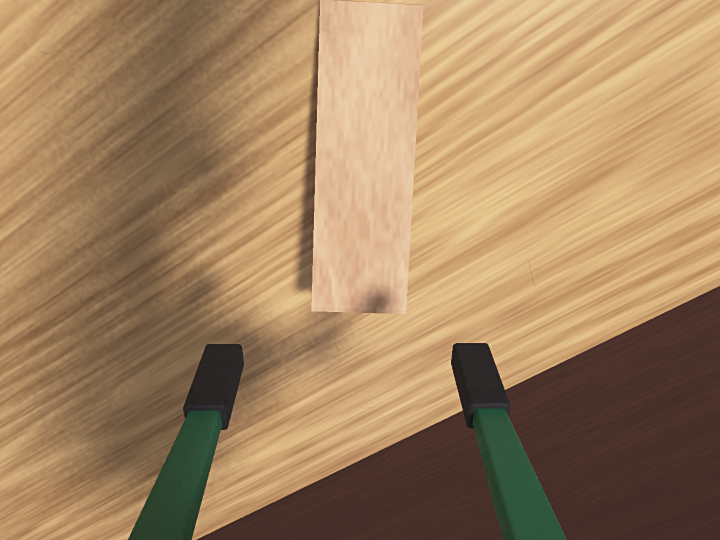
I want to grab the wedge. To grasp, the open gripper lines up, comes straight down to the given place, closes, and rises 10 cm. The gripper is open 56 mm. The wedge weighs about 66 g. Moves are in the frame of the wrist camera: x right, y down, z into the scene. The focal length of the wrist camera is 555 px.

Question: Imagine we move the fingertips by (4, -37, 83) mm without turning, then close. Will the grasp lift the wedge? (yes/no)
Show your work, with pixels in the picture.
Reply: Open fingertips: (295, 236) and (429, 236)
Their height above the table: 30 mm
Way in: clear.
The fingers overlap it by 6 mm from their tips.
Width at the pads: 39 mm
Once gripped, the pads press on it head-on.
Weight: about 66 g
Center of mass: (362, 196), 12 mm horizontally from the middle of where it's gripped
The pads can hold that.
Answer: yes

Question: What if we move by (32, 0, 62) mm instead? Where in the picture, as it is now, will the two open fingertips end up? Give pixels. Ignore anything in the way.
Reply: (360, 329) and (507, 329)

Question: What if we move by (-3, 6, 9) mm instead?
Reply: (238, 370) and (434, 369)
